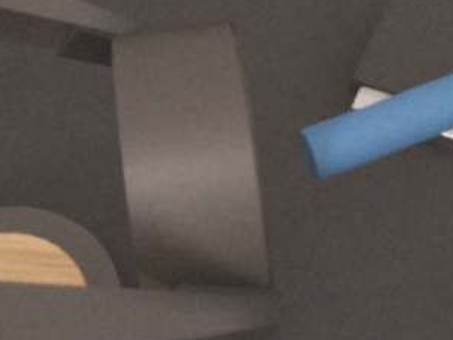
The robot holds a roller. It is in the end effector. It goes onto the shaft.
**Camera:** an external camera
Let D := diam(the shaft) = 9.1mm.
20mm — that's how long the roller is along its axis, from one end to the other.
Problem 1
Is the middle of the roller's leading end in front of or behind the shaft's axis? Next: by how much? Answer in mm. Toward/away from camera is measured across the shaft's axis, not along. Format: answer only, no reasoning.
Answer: 0.4 mm behind
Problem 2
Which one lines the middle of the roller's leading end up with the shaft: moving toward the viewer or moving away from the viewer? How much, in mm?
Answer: 0.4 mm toward
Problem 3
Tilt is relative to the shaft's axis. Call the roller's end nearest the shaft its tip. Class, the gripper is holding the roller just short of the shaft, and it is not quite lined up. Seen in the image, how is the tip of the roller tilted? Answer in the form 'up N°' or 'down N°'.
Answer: down 12°
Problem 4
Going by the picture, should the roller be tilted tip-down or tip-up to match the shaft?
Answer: tip-up
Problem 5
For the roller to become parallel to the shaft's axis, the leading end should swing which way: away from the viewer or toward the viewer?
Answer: away
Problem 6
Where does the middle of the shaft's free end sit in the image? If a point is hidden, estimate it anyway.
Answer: (308, 156)
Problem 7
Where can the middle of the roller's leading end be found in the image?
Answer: (252, 168)
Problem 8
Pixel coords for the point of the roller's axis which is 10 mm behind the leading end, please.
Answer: (193, 177)
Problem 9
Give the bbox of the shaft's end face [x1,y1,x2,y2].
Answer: [297, 130, 319, 181]
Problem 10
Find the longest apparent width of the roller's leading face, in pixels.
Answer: 306
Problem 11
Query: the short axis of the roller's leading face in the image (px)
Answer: 14
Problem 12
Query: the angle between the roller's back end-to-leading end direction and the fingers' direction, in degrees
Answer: 41
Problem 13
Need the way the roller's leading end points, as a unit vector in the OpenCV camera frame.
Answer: [0.98, -0.13, 0.12]
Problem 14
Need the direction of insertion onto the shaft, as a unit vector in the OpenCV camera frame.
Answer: [0.91, -0.30, 0.27]
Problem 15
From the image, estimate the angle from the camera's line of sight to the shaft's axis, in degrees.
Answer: 77
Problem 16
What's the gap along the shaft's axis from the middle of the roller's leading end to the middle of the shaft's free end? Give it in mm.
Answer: 9.5 mm
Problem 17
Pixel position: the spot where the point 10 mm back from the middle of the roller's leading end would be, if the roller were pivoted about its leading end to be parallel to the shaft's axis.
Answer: (196, 189)
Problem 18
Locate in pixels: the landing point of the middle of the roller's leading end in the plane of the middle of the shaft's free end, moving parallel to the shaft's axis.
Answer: (305, 149)
